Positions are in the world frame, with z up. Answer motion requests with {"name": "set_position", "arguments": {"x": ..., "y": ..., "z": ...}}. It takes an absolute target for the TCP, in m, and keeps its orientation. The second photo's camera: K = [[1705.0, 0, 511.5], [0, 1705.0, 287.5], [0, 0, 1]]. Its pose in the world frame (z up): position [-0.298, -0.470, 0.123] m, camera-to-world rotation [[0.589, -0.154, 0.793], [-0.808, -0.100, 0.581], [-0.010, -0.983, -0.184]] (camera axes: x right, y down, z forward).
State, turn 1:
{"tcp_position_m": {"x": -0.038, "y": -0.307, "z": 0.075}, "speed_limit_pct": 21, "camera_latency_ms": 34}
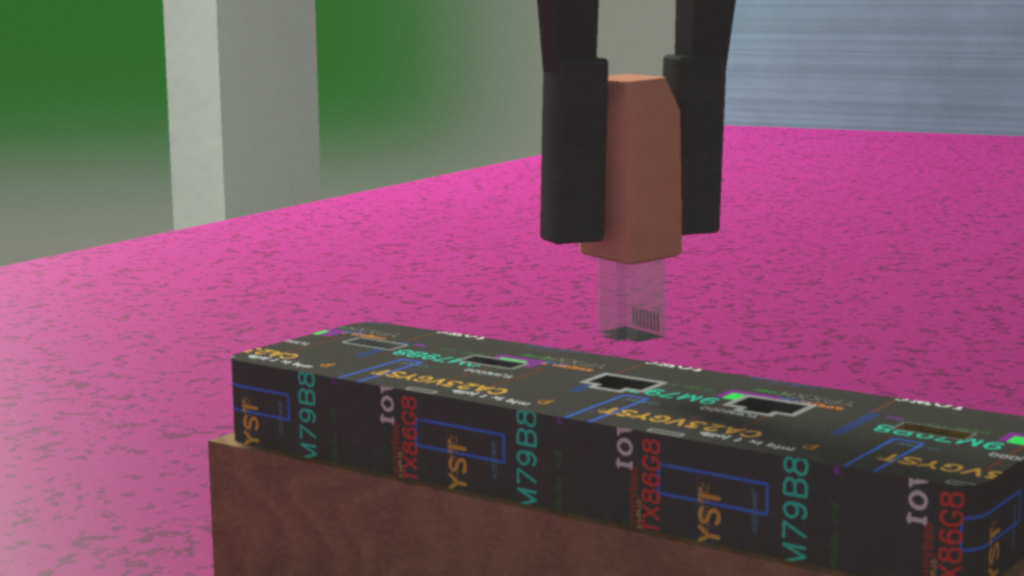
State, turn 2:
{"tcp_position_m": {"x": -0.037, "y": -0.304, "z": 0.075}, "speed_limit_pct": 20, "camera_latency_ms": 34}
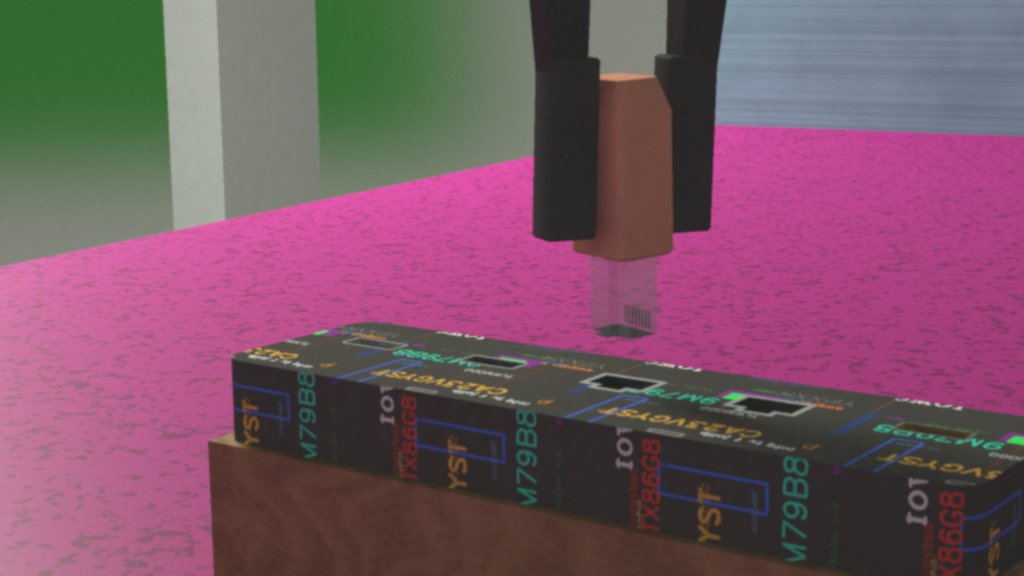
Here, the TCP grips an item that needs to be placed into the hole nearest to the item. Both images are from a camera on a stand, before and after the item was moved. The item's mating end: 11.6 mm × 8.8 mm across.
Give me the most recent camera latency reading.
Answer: 34 ms
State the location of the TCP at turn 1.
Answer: {"x": -0.038, "y": -0.307, "z": 0.075}
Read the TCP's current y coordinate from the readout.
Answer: -0.304
